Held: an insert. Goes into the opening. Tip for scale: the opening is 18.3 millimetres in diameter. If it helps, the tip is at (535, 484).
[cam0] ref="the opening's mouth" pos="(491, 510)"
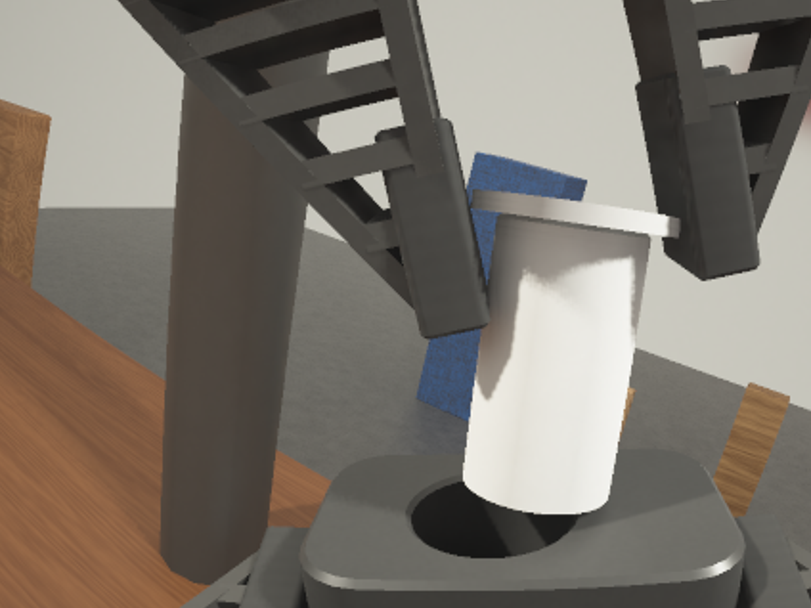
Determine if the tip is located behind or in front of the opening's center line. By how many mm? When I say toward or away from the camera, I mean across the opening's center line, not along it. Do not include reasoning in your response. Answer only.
2.5 mm behind
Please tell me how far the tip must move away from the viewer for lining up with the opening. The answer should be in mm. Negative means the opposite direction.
-2.5
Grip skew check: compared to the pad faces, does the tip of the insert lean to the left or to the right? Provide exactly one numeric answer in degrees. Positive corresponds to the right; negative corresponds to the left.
-20
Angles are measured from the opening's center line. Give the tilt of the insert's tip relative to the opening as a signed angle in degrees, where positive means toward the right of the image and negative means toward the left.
-9°
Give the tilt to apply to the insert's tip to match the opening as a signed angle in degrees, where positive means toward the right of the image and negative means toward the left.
+9°
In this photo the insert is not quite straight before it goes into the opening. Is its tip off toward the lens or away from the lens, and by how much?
Toward the lens, 7°
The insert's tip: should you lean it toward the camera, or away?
away
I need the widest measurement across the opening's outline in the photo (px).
163
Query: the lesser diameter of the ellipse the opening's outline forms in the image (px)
81
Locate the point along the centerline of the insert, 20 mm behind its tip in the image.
(561, 312)
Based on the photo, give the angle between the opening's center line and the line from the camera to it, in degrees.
59
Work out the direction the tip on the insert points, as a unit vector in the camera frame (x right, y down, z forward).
[-0.14, 0.98, 0.11]
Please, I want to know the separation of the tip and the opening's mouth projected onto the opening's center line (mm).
1.8
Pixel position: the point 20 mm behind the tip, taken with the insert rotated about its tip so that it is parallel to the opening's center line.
(532, 315)
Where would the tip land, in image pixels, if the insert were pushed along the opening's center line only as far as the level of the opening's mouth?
(536, 498)
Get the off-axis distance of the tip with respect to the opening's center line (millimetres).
5.7
